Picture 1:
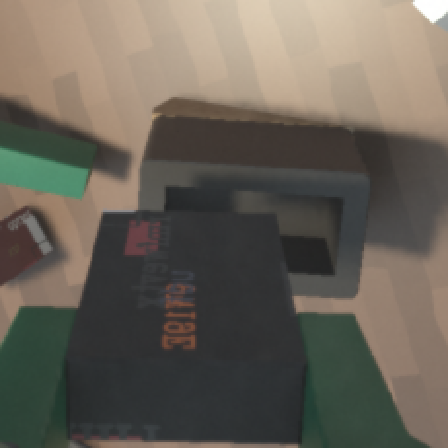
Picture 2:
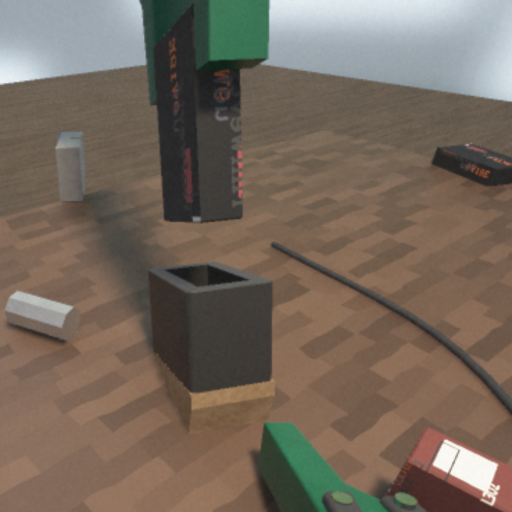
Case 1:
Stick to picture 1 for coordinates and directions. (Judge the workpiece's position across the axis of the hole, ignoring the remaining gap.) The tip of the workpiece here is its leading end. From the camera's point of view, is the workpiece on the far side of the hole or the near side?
The near side
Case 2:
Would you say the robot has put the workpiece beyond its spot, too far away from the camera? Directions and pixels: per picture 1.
No
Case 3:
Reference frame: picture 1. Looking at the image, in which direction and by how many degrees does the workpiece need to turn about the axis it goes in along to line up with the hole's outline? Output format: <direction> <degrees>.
clockwise 2
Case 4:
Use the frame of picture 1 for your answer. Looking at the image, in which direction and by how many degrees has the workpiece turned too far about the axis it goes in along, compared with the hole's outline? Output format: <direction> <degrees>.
counterclockwise 2
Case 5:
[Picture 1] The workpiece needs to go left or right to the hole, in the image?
Right
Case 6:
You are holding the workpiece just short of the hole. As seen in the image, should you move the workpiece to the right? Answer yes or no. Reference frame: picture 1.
Yes
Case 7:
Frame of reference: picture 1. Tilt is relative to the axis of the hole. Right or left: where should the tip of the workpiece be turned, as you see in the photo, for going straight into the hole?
right
